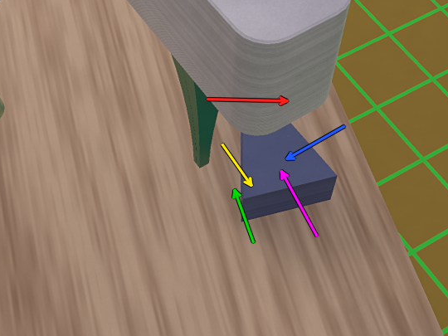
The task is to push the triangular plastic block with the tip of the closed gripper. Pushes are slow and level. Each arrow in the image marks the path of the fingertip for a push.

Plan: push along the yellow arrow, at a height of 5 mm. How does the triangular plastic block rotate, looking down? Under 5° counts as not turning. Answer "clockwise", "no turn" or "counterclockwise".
counterclockwise
